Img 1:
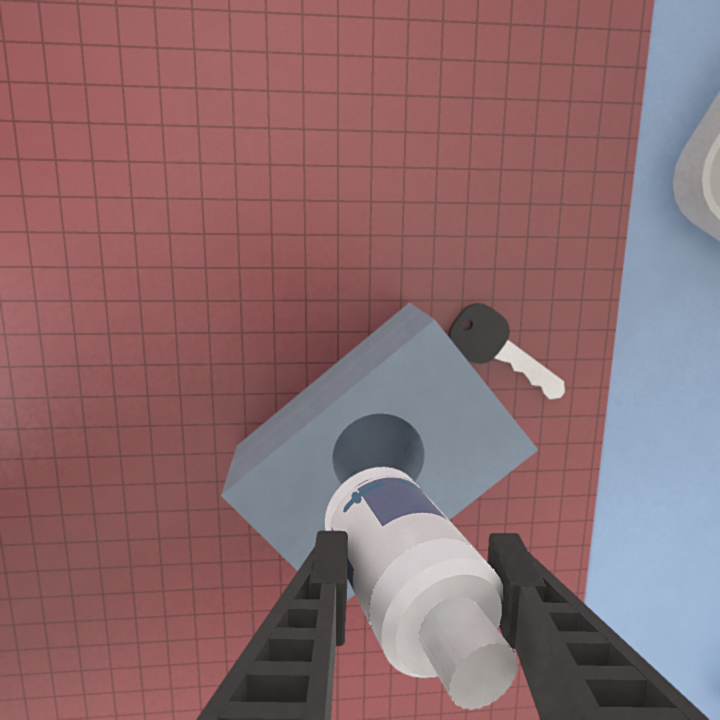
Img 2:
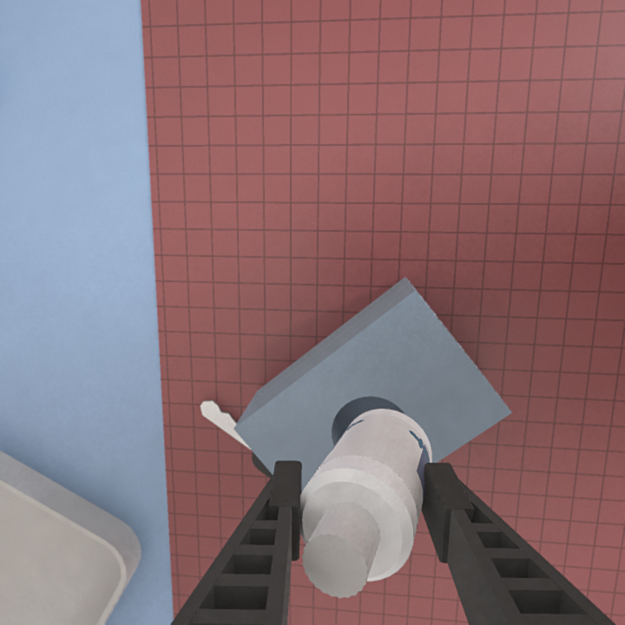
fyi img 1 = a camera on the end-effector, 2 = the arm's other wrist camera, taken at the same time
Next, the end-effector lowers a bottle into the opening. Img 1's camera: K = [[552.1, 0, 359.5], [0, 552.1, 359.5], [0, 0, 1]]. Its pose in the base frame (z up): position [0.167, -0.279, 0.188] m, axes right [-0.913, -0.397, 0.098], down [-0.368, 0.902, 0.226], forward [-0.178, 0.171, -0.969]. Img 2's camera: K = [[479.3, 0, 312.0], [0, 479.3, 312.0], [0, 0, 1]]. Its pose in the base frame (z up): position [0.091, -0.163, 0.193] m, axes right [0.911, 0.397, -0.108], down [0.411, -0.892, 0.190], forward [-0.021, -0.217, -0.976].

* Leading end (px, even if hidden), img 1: [371, 510]
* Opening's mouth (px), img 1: [378, 457]
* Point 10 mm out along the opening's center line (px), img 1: [383, 472]
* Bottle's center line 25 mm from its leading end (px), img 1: [411, 568]
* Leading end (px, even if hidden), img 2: [387, 448]
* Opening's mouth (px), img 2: [370, 433]
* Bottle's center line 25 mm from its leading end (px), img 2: [369, 489]
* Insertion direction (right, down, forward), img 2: [0.11, -0.19, 0.98]
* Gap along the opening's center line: 21.1 mm
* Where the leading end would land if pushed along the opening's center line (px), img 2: [384, 419]
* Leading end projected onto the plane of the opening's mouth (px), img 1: [363, 475]
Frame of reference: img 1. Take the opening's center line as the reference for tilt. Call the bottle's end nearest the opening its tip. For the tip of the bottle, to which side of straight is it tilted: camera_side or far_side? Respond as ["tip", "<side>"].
["tip", "camera_side"]
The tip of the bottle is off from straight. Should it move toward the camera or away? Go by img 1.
away
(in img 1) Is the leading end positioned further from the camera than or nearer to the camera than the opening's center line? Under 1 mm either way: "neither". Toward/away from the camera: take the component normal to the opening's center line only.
Further
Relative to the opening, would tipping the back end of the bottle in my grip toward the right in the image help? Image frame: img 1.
No
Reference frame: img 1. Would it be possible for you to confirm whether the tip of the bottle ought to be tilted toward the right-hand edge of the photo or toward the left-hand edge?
It ought to be tilted toward the right-hand edge.
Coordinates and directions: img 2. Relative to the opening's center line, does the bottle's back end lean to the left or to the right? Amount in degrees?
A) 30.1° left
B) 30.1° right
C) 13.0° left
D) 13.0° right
C
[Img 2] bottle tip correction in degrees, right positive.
-13.0
